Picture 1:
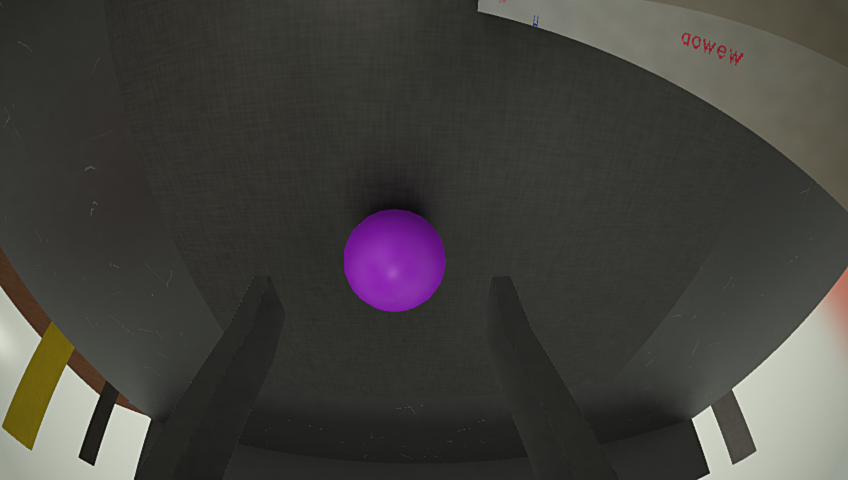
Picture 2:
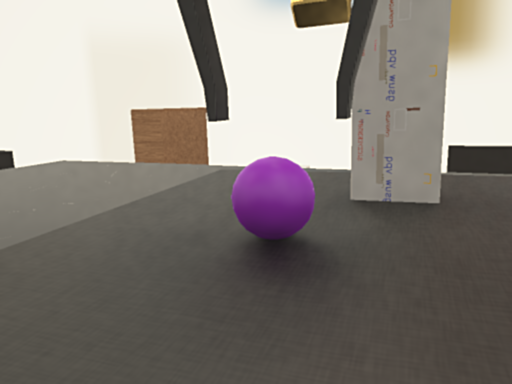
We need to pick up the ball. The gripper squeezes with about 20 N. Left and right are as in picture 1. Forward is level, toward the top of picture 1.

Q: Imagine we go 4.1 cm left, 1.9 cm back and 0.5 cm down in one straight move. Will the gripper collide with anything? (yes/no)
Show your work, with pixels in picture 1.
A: Path of the gripper's tip: [380, 299] to [280, 318]
Height above the table: 6.4 cm to 5.9 cm
Nothing is in the way.
Answer: no
